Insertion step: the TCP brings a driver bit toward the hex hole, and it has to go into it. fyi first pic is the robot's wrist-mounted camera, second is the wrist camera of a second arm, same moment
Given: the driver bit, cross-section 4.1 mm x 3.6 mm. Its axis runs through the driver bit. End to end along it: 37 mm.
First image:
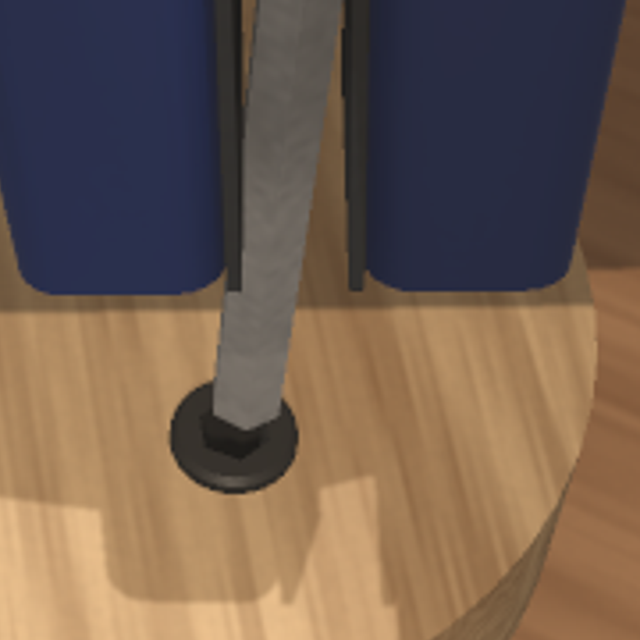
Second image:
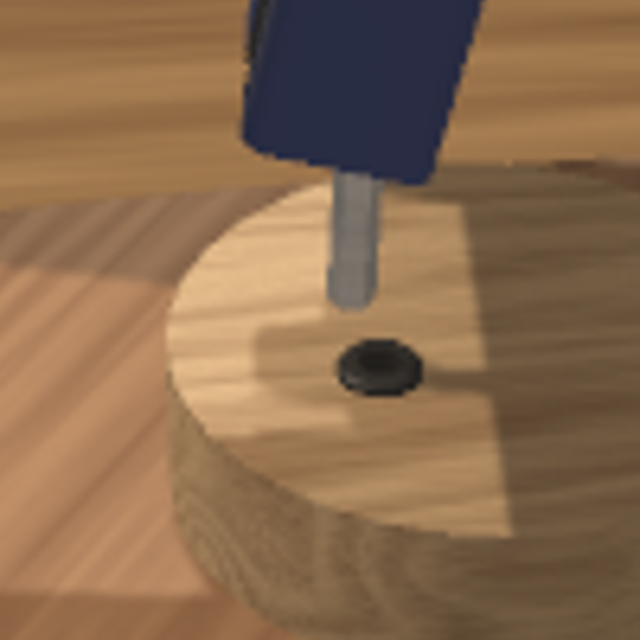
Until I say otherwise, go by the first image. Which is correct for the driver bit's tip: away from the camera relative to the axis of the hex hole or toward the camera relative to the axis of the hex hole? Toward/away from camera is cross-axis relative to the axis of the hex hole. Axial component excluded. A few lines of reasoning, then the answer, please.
The first image: tip at (245, 402), hex hole at (234, 428)
The second image: tip at (350, 298), hex hole at (380, 361)
Let g be the gap along the axis, d the offset away from the first image's camera, and s the offset to the right in the first image
s ≈ 0.5 mm
In the first image it looks 1.5 mm out along the axis: 0.54 g + 0.84 d = 1.5
In the second image it looks 5.2 mm out along the axis: 0.81 g - 0.03 d - 0.59 s = 5.2
Solving: g = 6.7 mm, d = -2.5 mm
Answer: Toward
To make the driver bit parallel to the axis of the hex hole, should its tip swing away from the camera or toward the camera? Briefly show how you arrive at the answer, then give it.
If it were straight, the driver bit would be seen about 33° from end-on
It's seen about 35° from end-on
Its rear end leans 35 - 33 = 2° away from the camera, so its tip points toward the camera
Answer: Away
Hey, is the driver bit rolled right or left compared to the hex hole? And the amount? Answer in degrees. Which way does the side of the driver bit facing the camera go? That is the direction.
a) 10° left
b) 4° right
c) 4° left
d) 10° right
a
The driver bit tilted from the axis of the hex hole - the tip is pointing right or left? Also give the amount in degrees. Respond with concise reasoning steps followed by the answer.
Tip at (245, 402)
30 mm back along its center line: (296, 15)
If it were straight, that would be at (278, 34)
The difference has a component of 16.9 px right
At about 22.49 px/mm, that's 16.9 / 22.49 = 0.8 mm
Its rear end leans asin(0.8 / 30) = 2° that way, so its tip points left
Answer: 2° left
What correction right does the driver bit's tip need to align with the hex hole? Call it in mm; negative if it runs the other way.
-0.5
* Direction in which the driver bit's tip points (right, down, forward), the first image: [-0.10, 0.53, 0.84]
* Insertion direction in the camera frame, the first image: [-0.07, 0.50, 0.86]
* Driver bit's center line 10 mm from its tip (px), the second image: (356, 201)
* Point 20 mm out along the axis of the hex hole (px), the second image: (383, 165)
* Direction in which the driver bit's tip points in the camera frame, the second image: [0.01, 0.68, 0.73]
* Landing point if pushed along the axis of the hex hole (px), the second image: (350, 363)
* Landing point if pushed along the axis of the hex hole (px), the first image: (240, 466)
